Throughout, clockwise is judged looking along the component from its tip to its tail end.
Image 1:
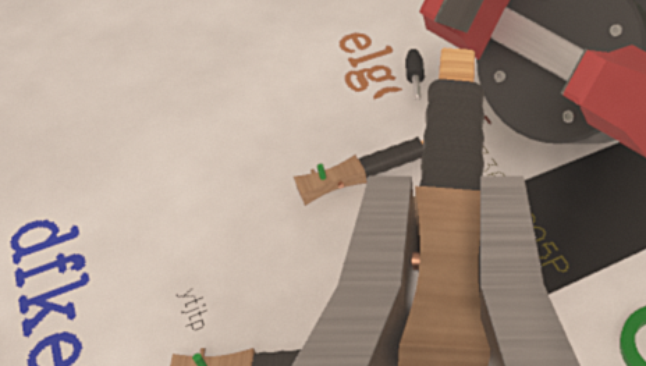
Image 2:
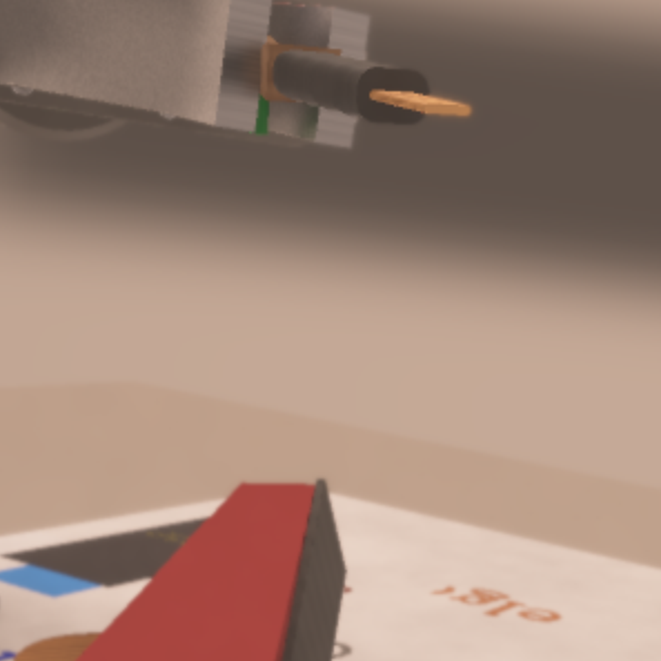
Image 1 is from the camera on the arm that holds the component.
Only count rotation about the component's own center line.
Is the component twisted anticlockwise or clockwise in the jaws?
anticlockwise
